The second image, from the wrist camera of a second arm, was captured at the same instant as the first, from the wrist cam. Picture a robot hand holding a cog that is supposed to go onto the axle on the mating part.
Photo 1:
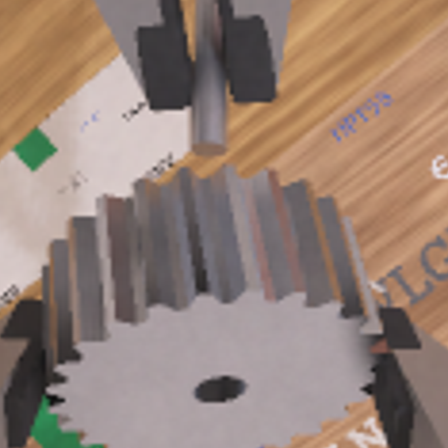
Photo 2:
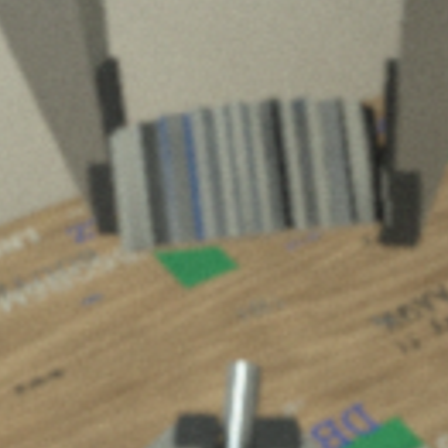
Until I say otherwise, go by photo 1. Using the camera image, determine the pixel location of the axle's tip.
(208, 149)

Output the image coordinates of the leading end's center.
(200, 272)

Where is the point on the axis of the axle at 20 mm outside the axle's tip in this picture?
(204, 265)

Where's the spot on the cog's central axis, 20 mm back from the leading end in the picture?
(219, 385)

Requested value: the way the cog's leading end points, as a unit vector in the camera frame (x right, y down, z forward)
[-0.13, -0.79, 0.60]

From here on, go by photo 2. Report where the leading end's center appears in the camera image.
(255, 238)

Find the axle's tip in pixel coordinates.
(245, 366)

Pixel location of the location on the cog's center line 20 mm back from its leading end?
(243, 130)

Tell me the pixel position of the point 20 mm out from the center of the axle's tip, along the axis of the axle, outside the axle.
(255, 261)

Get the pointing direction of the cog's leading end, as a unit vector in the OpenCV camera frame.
[0.12, 0.99, 0.12]

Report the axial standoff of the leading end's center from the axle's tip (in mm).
22.7 mm

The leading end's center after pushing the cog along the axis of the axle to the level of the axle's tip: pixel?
(244, 359)

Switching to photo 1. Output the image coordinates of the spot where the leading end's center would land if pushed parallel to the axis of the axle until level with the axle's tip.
(205, 137)

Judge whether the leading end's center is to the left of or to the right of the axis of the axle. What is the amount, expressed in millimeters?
left, 0.6 mm

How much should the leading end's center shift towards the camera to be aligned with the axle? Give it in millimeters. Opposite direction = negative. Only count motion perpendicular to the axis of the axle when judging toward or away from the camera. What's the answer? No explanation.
-5.2

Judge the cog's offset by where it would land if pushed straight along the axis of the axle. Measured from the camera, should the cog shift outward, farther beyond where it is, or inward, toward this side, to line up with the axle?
Outward

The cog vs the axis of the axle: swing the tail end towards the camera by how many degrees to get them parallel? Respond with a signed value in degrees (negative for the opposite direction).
-21

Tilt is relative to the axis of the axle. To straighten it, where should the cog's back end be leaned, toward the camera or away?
It should be leaned away from the camera.
